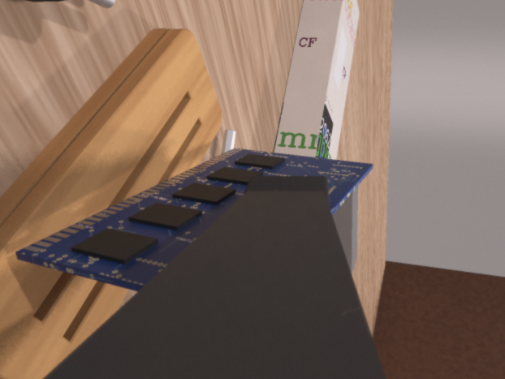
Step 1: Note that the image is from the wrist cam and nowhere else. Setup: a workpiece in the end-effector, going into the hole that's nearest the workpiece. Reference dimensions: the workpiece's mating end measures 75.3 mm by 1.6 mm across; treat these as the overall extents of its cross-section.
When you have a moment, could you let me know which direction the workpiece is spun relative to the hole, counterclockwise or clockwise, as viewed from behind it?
Clockwise

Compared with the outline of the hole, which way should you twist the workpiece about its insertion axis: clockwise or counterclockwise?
Twist it counterclockwise.

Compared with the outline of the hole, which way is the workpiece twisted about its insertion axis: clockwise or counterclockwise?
It's twisted clockwise.

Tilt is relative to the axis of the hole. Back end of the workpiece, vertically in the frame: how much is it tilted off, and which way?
2°, down

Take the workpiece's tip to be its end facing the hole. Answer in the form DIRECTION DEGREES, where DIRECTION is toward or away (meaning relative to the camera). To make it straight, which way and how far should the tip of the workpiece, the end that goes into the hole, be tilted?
toward 6
